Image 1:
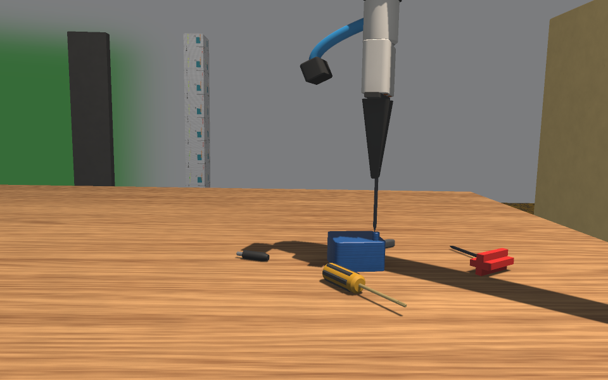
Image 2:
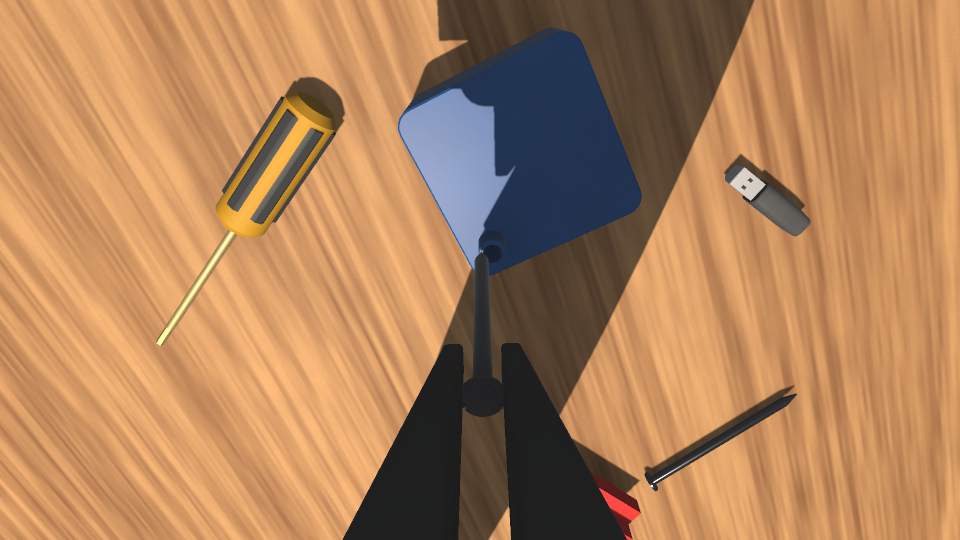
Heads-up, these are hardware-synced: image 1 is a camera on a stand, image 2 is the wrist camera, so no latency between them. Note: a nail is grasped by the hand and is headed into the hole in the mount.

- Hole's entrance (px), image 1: (375, 232)
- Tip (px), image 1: (374, 231)
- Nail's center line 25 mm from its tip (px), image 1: (375, 211)
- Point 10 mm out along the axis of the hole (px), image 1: (376, 224)
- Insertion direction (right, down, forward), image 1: [-0.02, 0.99, 0.13]
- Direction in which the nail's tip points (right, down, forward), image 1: [-0.02, 0.99, 0.13]
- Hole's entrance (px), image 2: (492, 253)
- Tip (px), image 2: (481, 253)
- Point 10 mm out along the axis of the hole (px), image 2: (493, 265)
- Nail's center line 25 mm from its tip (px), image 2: (481, 284)
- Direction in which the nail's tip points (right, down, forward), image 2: [0.00, -0.40, 0.92]
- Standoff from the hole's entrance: 1.6 mm
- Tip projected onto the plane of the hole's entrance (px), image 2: (481, 251)
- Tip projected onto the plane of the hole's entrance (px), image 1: (374, 232)
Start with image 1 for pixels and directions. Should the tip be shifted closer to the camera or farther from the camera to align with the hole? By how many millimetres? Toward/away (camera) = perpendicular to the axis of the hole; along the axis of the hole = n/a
3.5 mm farther
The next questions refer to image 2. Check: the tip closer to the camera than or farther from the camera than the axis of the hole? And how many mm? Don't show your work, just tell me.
1.1 mm closer
